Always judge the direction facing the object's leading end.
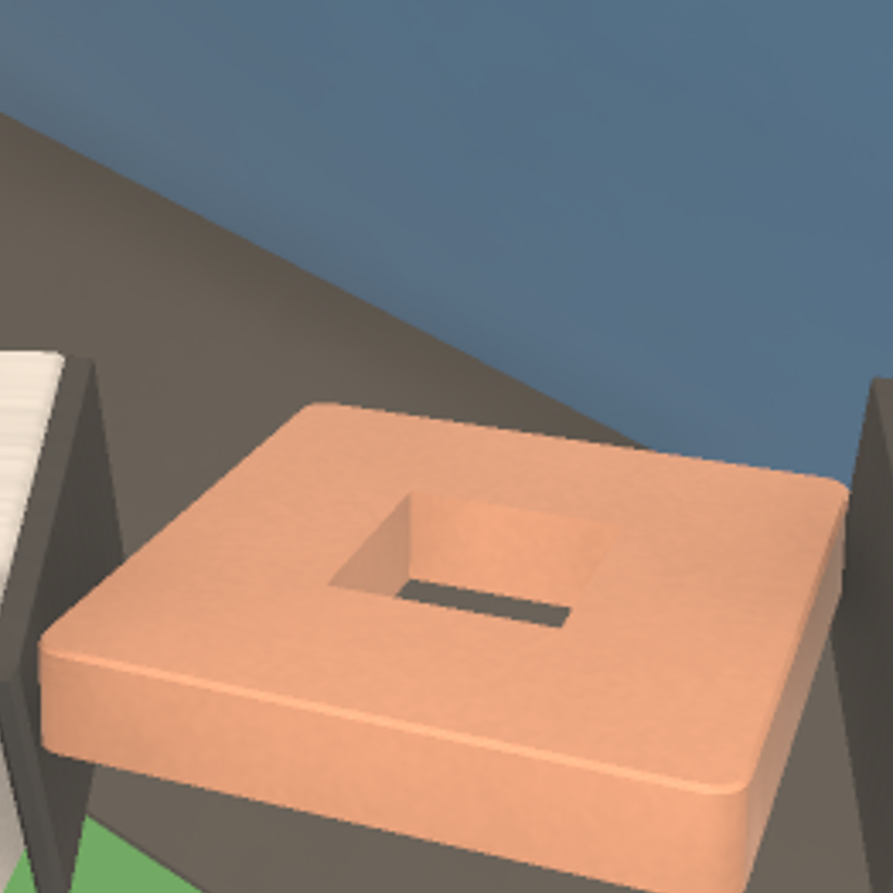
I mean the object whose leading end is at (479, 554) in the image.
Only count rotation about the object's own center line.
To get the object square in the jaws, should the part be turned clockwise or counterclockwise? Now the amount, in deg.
18° counterclockwise
